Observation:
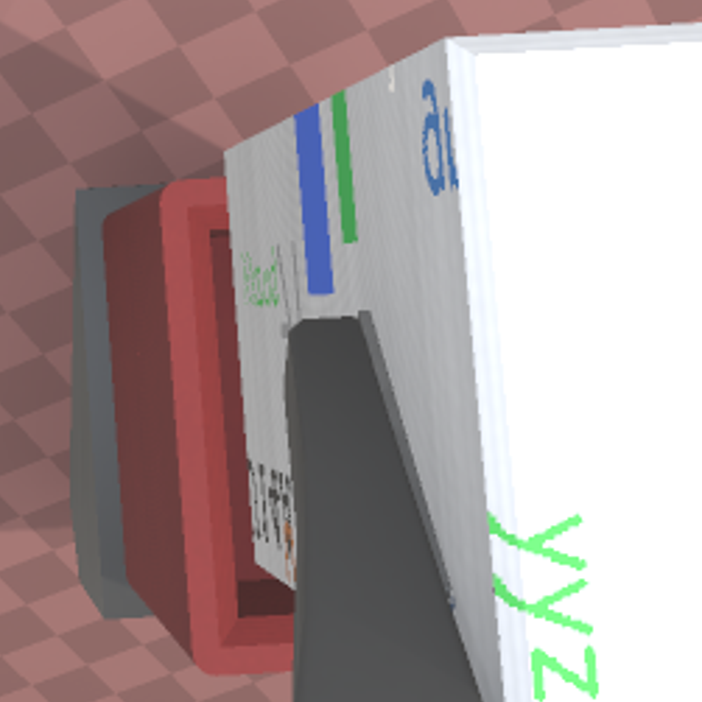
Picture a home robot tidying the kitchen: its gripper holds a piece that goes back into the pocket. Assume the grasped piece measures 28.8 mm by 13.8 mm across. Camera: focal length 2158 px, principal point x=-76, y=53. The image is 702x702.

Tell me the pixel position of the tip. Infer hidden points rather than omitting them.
x=334, y=348

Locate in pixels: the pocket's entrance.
x=327, y=416

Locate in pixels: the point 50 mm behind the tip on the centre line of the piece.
x=539, y=364

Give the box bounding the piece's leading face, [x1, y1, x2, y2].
[235, 154, 434, 546]

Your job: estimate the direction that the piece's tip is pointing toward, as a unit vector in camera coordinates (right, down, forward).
[-0.01, 0.12, 0.99]

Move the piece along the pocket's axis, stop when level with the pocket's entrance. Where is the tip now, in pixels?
x=284, y=344

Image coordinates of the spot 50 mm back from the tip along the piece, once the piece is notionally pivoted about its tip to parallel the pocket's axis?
x=539, y=364

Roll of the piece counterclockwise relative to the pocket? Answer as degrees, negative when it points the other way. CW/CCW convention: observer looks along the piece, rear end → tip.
0

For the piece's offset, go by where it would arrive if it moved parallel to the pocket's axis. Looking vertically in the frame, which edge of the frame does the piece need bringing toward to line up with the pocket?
The bottom edge

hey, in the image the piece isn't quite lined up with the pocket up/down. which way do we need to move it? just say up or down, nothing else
down

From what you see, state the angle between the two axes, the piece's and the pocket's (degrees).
0°
